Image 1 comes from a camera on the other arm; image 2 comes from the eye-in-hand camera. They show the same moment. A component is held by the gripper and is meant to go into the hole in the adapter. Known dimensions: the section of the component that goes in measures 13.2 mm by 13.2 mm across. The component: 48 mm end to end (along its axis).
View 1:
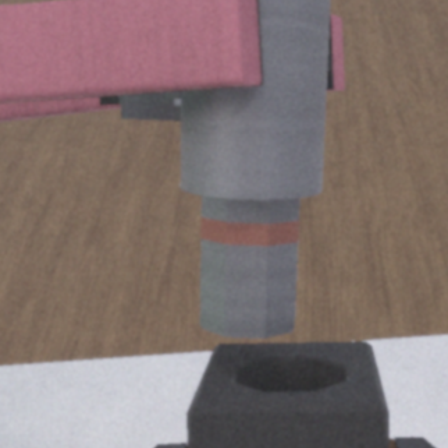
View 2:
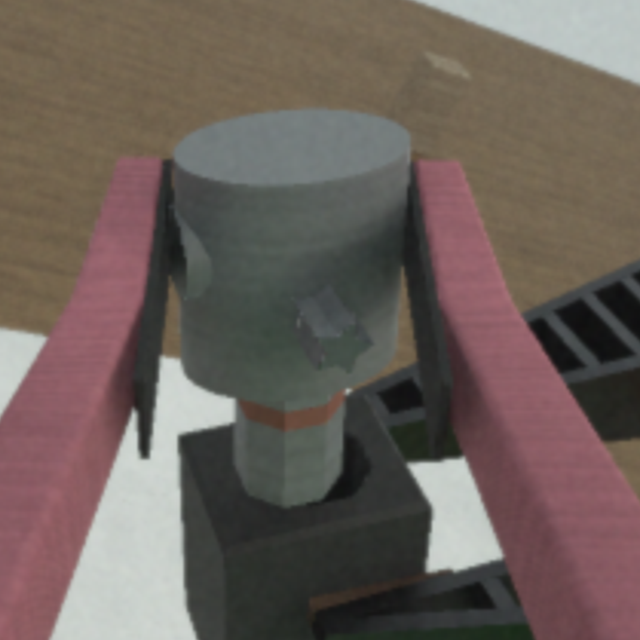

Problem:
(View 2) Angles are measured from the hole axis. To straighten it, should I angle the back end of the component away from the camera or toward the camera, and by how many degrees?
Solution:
Toward the camera, 3 degrees

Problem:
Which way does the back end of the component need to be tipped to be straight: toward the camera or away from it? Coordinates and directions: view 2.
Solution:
The back end needs to be tipped toward the camera.

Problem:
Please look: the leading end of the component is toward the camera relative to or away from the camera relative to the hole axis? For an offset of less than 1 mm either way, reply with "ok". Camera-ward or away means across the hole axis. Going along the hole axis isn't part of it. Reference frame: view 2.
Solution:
Toward

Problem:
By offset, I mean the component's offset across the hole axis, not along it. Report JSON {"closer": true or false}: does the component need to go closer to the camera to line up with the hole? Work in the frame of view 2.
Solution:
{"closer": false}

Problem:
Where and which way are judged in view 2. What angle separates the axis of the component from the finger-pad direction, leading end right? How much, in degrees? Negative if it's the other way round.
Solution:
0

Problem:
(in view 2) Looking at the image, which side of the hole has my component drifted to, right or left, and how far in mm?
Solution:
Left, 3.5 mm
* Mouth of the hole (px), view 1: [290, 373]
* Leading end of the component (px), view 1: [248, 325]
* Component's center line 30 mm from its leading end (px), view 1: [254, 110]
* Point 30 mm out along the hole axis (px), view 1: [285, 150]
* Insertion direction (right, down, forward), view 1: [0.02, 0.98, 0.20]
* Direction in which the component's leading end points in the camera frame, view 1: [-0.04, 0.98, 0.21]
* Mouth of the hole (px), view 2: [313, 462]
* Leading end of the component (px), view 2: [287, 473]
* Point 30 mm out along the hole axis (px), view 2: [320, 289]
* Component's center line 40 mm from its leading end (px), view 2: [292, 210]
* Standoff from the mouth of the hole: 5.2 mm
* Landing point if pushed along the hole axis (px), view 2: [287, 500]
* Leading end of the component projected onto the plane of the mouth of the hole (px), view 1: [249, 361]
